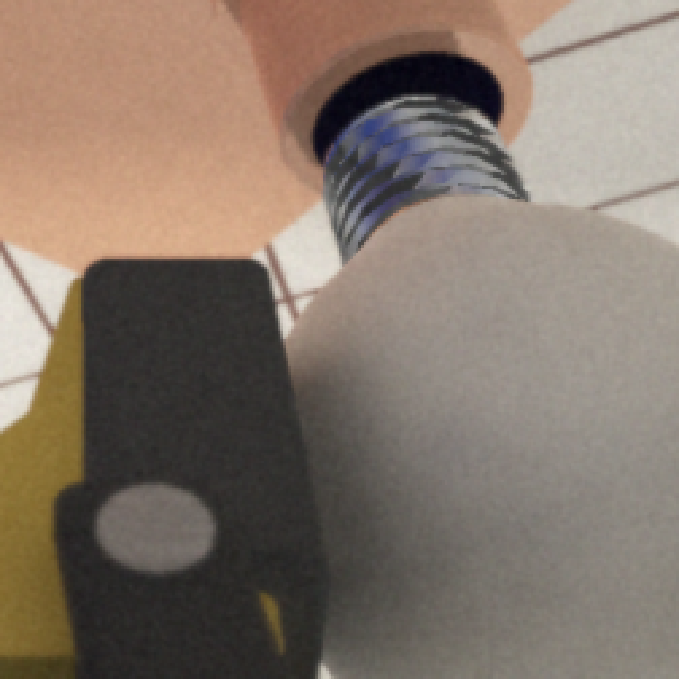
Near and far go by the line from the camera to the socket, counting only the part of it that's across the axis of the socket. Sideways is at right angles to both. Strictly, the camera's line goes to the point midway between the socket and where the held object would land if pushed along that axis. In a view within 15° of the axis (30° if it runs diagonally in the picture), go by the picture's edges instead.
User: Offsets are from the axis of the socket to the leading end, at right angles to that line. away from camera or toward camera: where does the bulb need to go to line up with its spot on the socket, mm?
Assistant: toward camera, 1.7 mm
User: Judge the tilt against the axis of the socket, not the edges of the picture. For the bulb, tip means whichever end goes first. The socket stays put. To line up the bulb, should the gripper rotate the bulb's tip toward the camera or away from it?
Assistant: Rotate the tip 17° toward the camera.
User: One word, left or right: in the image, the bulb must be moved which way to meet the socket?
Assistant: right
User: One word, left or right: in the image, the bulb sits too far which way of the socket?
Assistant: left
